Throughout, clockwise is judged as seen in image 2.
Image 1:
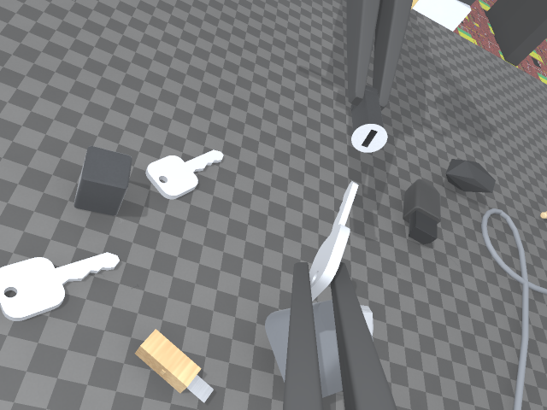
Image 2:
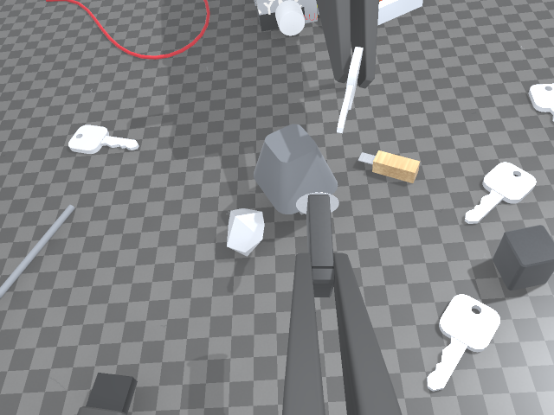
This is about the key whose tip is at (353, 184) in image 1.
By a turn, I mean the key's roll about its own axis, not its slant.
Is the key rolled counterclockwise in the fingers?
Yes
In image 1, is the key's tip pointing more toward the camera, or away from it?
Away
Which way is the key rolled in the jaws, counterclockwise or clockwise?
Counterclockwise
